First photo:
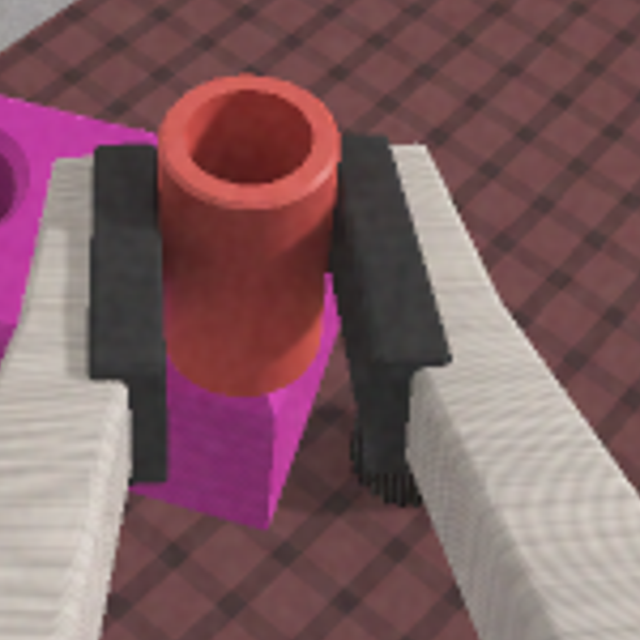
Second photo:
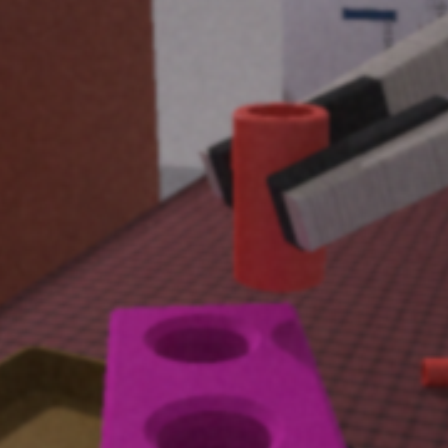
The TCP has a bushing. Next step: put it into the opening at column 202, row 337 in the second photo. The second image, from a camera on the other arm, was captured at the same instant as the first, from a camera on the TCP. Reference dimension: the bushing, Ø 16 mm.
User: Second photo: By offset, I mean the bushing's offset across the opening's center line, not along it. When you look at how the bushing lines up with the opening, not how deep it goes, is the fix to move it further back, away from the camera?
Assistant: No
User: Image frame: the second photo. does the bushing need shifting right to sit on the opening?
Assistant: no
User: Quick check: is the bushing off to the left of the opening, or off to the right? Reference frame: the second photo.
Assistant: It's off to the right.
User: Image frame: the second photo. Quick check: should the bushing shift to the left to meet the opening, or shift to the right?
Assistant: It should shift to the left.
